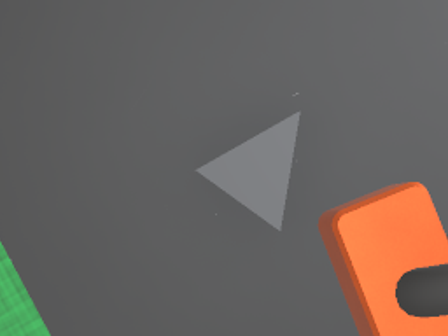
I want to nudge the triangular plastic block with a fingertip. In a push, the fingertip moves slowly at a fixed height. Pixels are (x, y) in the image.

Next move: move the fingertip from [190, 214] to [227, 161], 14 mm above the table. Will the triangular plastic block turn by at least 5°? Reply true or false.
true
